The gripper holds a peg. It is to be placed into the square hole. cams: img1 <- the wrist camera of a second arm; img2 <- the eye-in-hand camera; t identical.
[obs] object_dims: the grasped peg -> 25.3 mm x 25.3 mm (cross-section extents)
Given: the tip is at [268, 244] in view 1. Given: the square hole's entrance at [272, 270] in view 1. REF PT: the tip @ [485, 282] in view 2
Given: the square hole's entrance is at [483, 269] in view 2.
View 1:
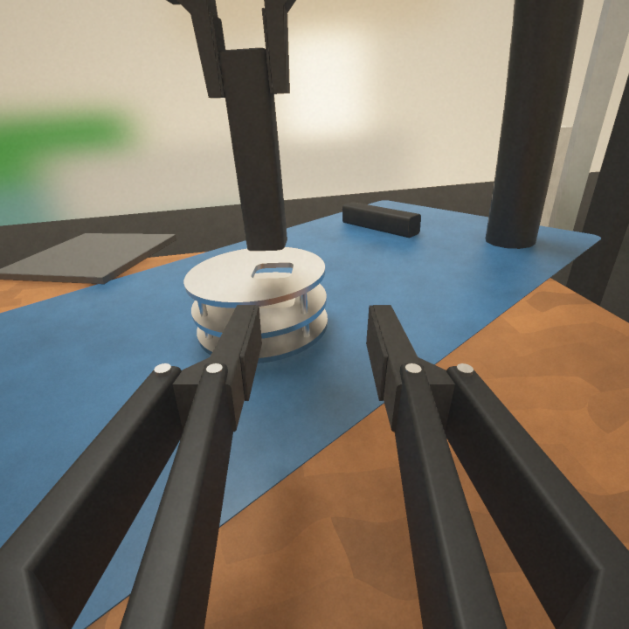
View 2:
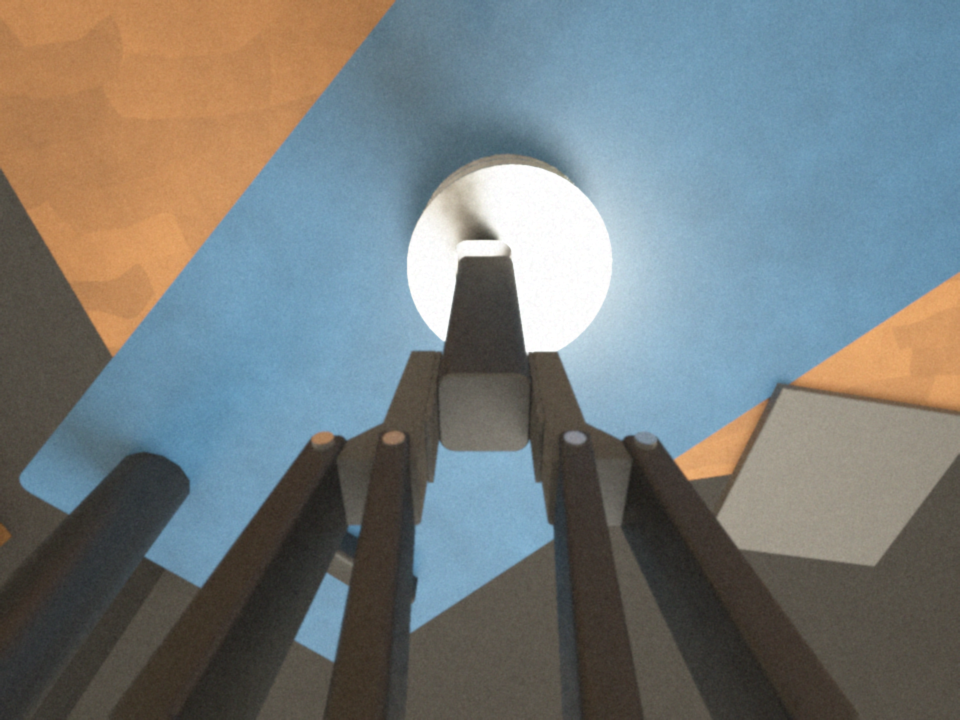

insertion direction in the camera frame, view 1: [0.06, 0.87, 0.49]
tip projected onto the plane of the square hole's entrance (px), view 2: [485, 269]
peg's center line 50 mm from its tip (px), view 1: [258, 167]

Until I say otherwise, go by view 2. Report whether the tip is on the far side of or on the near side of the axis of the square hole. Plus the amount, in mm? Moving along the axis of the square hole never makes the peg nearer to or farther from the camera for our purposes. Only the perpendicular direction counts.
0 mm
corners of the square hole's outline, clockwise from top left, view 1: [256, 263], [294, 262], [290, 277], [249, 279]
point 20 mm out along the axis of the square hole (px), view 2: [483, 283]
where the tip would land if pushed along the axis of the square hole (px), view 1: [271, 270]
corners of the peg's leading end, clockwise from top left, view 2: [459, 256], [512, 256], [511, 306], [460, 306]
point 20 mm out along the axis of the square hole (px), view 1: [269, 243]
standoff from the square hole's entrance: 19 mm

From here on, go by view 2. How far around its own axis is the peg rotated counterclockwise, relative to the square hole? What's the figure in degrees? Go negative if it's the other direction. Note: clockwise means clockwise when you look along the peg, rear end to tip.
0

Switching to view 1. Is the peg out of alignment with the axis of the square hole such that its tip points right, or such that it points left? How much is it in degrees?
0°
